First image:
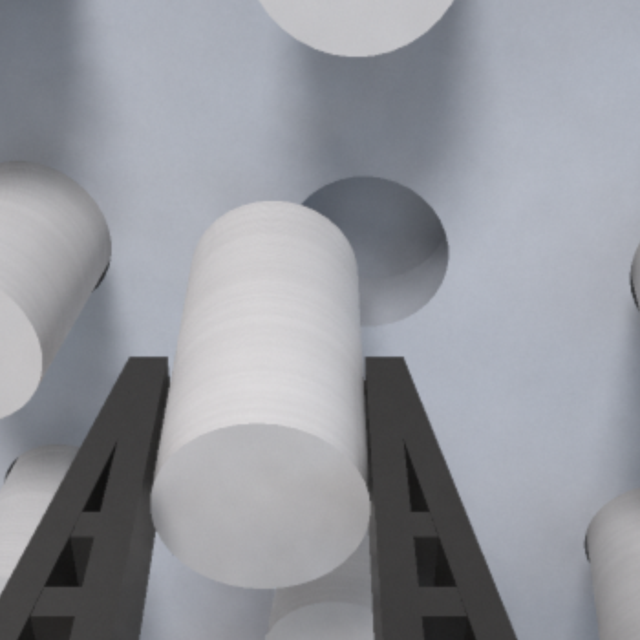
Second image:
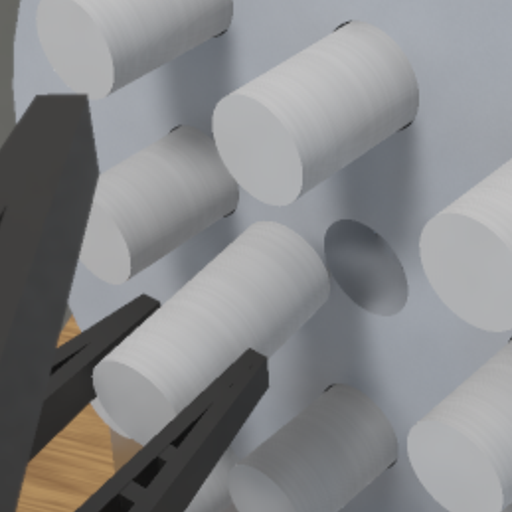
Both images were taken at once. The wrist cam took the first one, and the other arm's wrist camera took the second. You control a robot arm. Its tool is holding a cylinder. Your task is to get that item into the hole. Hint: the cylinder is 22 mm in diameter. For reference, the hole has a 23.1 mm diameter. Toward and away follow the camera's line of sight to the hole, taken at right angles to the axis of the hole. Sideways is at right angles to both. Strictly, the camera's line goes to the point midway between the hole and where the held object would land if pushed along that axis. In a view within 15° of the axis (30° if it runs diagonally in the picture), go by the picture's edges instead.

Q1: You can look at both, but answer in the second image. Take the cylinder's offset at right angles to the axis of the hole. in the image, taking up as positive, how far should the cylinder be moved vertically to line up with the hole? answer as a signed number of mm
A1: -10.1 mm
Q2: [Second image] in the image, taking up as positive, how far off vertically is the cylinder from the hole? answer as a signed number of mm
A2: +10.1 mm
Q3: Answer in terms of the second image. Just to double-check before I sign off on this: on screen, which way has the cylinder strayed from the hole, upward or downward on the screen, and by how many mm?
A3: Upward, 10.1 mm
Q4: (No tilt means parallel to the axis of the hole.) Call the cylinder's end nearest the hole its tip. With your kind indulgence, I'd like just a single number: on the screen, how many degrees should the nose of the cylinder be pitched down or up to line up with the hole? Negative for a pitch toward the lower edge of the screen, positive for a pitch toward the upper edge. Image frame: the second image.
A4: -7°
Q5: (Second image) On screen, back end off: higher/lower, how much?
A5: Lower, 7°
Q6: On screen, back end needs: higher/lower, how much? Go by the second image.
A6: Higher, 7°
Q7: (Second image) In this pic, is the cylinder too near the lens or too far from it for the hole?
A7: Too far
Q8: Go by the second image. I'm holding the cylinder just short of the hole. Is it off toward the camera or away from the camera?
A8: It's off away from the camera.
